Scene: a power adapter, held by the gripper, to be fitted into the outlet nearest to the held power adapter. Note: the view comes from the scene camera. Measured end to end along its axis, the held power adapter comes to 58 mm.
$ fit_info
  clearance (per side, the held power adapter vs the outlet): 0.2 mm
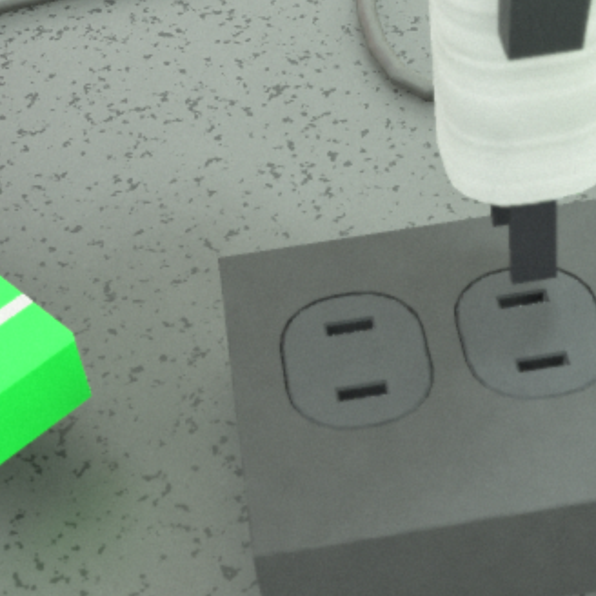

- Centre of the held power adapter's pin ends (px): (523,250)
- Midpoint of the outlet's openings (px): (532,329)
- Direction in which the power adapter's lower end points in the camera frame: [0.08, 0.74, 0.67]
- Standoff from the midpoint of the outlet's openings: 10.7 mm
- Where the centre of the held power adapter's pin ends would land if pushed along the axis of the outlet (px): (523,302)
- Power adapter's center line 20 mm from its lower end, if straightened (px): (523,142)

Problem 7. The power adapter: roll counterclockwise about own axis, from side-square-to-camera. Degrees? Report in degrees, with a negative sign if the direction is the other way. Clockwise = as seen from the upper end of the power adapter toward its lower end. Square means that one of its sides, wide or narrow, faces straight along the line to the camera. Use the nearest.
12

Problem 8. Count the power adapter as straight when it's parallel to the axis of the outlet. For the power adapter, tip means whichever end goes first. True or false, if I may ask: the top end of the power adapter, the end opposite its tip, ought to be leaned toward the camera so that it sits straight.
True

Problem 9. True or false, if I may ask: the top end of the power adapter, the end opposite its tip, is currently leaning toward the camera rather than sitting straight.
False

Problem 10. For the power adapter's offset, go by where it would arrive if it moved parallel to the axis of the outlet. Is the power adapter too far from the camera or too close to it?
Too far from the camera, by 5.4 mm.

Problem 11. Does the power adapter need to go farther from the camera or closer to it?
Closer to the camera, by 5.4 mm.

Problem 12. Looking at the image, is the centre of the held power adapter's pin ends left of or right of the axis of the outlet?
Left

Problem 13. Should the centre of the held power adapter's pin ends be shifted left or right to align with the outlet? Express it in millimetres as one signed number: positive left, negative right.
-1.4
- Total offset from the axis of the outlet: 5.6 mm
